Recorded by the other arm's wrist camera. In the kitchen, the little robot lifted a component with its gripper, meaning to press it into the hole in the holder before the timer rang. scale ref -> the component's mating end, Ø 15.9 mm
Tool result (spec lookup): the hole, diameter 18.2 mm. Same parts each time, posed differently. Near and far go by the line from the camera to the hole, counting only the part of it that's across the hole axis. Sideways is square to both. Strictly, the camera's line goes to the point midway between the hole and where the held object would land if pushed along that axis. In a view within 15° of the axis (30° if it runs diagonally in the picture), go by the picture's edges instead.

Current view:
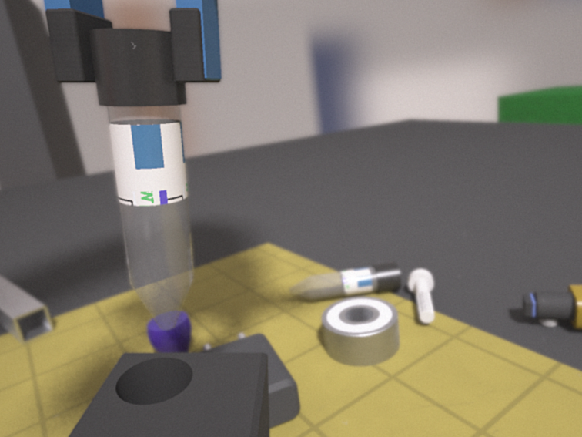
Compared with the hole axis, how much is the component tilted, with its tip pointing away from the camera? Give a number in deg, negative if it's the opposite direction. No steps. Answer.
0
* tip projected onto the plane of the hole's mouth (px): [170, 351]

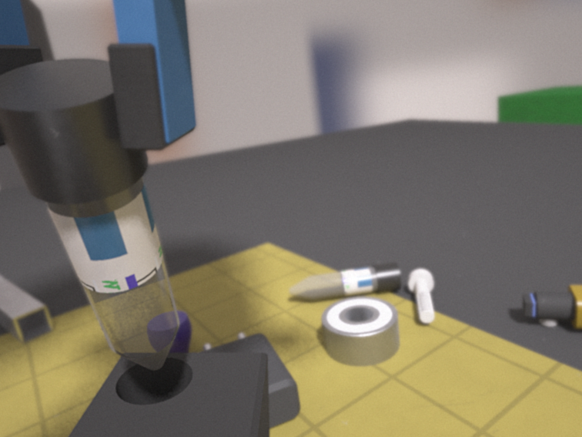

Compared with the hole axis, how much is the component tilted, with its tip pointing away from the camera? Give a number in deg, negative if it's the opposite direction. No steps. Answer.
21
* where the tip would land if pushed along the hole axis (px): [157, 373]

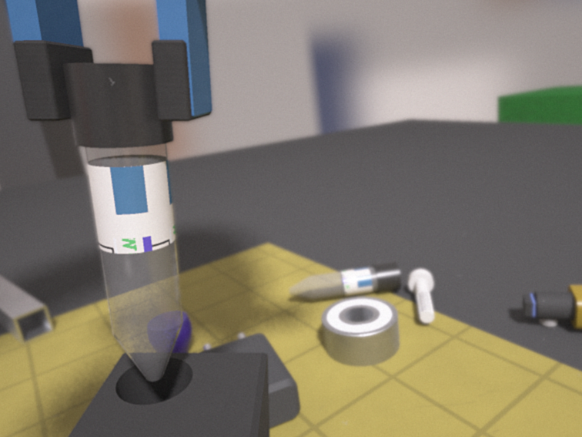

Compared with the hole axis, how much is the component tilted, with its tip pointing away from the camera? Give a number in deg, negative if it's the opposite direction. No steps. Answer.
0
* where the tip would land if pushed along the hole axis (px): [155, 379]

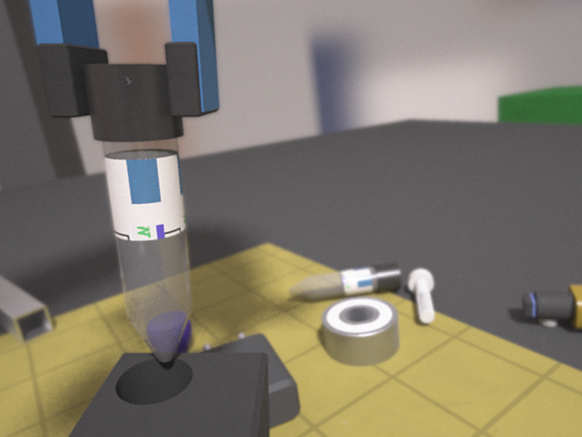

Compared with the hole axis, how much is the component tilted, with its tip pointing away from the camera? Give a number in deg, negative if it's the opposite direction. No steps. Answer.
0
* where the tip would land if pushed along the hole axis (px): [166, 361]

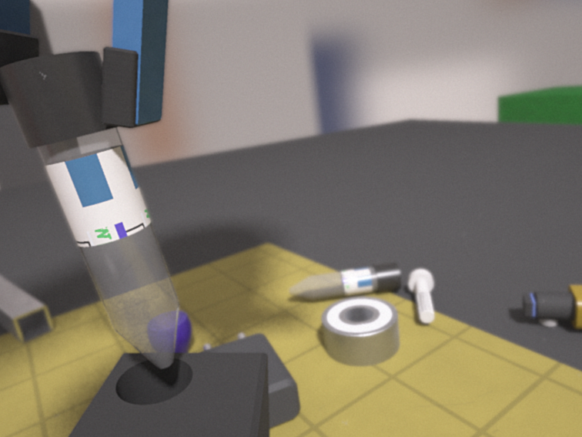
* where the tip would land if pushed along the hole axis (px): [166, 374]

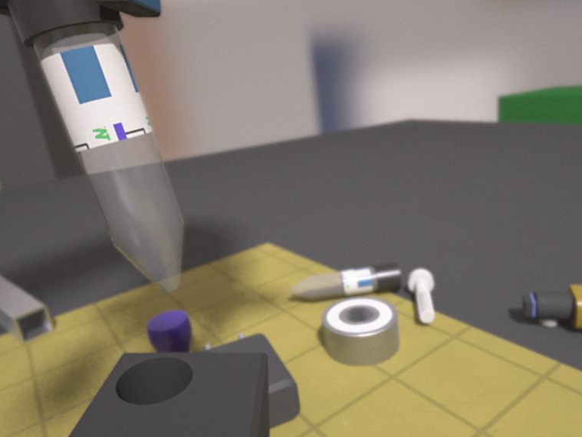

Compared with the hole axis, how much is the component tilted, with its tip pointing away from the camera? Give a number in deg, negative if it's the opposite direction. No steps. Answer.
-6
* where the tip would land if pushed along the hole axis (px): [179, 372]
